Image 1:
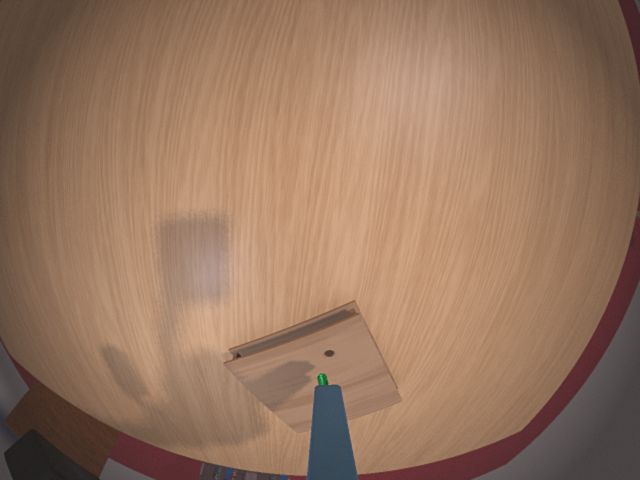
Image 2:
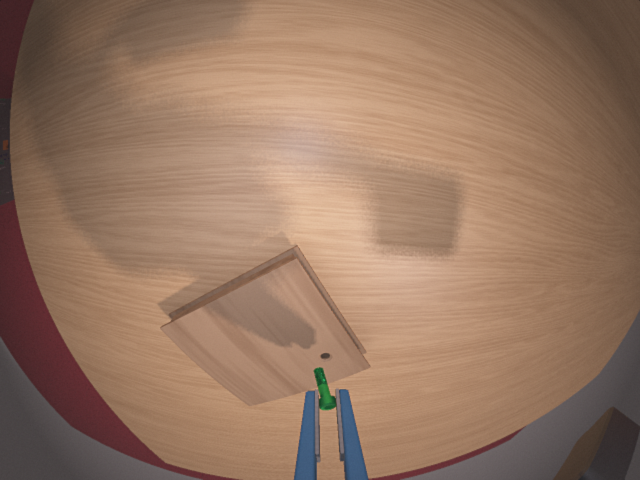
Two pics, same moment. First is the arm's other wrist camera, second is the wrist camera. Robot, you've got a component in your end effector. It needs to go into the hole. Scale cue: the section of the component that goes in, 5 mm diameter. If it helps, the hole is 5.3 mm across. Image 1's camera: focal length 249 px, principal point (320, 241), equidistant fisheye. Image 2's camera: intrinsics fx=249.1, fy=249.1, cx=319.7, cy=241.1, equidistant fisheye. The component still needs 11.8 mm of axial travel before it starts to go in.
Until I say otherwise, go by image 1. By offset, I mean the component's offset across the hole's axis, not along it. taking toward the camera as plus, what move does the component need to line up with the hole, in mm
+4 mm

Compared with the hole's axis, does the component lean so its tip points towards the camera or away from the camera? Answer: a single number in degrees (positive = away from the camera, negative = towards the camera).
+8

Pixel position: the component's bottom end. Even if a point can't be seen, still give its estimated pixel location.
(321, 376)

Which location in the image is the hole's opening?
(329, 354)

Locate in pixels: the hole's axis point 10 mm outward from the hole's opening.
(331, 368)

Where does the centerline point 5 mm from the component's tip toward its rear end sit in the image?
(323, 383)

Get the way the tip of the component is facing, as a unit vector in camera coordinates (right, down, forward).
[-0.13, -0.17, 0.98]

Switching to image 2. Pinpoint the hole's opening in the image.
(325, 357)

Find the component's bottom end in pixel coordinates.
(318, 369)

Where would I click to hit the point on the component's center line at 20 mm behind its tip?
(328, 404)

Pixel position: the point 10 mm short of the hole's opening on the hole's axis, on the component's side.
(326, 371)

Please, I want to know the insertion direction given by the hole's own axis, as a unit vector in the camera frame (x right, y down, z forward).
[-0.07, -0.38, 0.92]

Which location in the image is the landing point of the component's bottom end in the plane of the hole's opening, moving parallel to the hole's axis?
(317, 352)

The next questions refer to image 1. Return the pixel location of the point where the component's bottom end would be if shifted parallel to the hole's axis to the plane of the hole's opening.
(320, 360)

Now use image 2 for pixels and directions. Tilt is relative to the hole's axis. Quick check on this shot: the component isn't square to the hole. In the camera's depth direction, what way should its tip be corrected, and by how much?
Away from the camera, 5°

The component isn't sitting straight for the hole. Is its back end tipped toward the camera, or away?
Away
